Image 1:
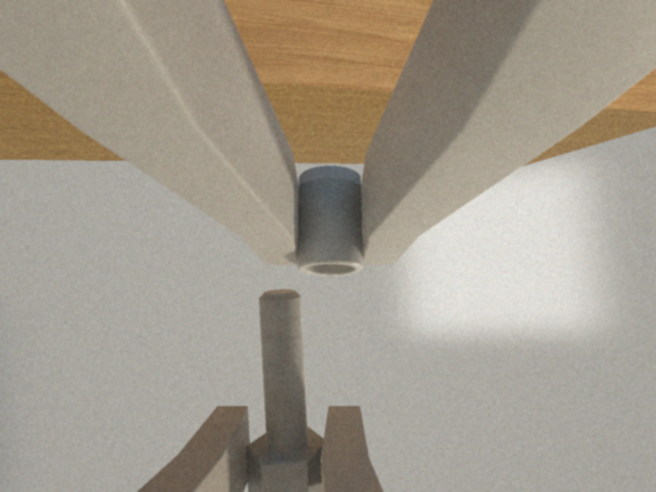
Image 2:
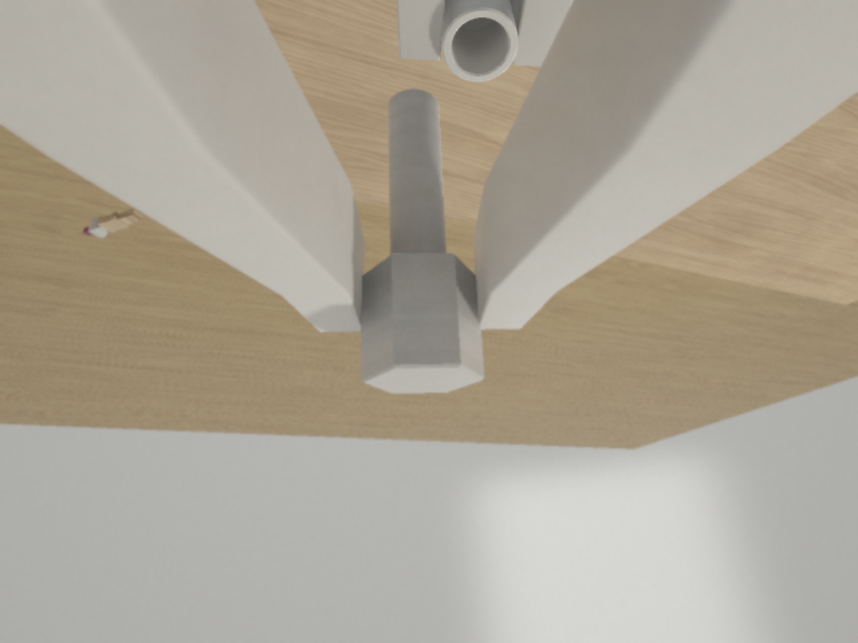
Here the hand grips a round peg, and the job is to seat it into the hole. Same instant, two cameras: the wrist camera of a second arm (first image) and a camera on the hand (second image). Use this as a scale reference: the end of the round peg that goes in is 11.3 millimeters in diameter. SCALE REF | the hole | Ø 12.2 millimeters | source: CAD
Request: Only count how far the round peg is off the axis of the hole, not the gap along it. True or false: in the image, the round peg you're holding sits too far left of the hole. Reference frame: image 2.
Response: True
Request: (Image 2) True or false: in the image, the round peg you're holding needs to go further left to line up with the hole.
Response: False
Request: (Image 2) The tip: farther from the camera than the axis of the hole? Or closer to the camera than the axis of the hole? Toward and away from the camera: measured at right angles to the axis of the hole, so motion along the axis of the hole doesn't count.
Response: Farther
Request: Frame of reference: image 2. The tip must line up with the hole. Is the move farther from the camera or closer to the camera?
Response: Closer
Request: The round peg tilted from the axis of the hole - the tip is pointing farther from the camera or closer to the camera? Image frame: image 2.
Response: Closer
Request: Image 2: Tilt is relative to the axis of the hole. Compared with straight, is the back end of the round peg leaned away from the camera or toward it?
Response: Away from the camera
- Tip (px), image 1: [279, 291]
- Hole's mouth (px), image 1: [330, 269]
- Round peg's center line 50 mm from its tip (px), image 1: [289, 472]
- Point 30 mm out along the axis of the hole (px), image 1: [330, 397]
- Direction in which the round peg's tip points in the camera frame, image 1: [-0.05, -1.00, -0.05]
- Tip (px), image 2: [412, 101]
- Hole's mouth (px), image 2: [480, 47]
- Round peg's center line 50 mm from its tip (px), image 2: [420, 313]
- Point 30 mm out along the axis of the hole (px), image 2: [492, 132]
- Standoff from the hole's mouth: 3.5 mm
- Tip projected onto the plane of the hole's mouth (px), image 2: [412, 92]
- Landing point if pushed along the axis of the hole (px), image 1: [279, 278]
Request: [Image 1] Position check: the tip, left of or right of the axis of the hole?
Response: Left
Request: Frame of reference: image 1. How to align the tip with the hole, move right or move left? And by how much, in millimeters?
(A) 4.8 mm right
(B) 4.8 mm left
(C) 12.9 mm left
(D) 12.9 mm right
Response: D
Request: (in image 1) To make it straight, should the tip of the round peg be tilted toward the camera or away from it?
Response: The tip should be tilted 18° away from the camera.
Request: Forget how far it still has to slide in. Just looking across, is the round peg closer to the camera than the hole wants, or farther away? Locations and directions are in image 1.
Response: farther away
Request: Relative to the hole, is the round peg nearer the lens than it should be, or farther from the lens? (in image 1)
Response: Farther
